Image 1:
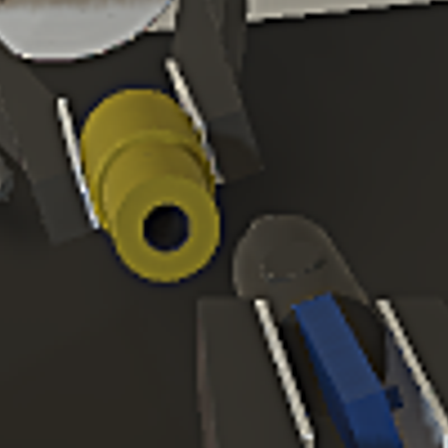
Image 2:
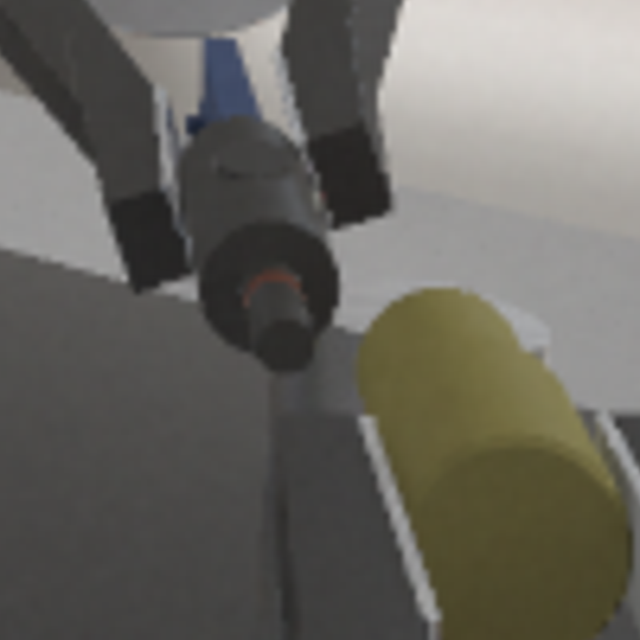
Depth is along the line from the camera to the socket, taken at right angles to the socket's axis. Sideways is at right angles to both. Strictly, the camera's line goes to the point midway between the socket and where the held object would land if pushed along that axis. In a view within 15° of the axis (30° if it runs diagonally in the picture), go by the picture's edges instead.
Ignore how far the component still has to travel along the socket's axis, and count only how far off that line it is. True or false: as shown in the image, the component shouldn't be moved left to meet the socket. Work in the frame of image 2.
True

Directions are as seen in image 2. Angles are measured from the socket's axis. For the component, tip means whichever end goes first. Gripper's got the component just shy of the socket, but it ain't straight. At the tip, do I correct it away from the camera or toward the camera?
Toward

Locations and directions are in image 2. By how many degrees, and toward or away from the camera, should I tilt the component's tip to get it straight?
4 degrees, toward the camera.
